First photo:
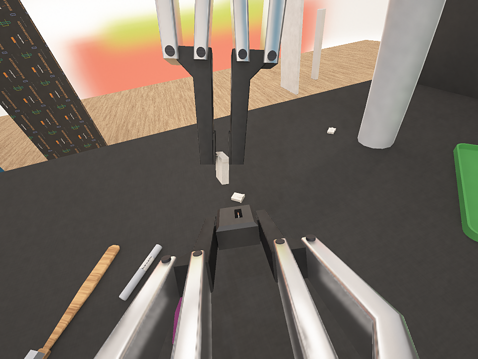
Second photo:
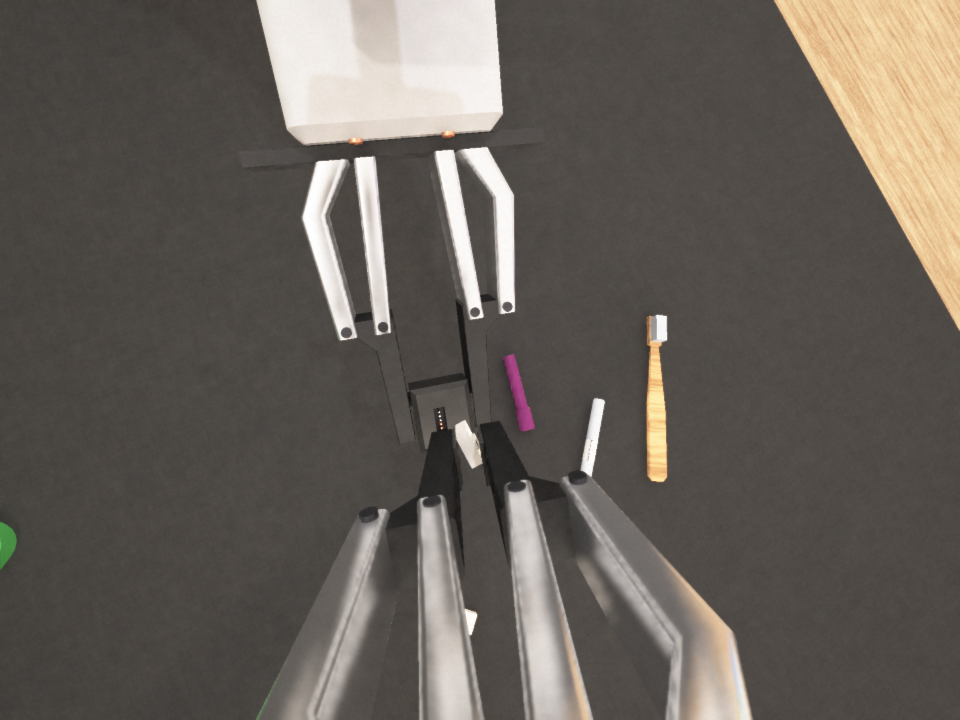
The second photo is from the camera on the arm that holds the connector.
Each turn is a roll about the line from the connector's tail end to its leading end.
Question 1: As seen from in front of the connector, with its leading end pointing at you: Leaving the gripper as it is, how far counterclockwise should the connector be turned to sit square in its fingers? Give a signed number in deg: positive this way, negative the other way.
+18

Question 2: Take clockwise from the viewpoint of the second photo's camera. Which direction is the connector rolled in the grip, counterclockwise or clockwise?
Counterclockwise
